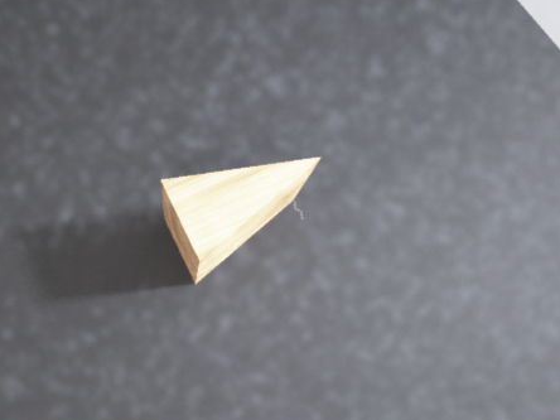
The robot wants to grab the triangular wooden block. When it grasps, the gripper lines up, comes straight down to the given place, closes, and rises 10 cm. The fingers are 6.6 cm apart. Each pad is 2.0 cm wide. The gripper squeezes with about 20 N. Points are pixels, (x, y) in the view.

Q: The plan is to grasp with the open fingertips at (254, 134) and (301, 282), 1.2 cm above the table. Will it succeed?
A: Yes.
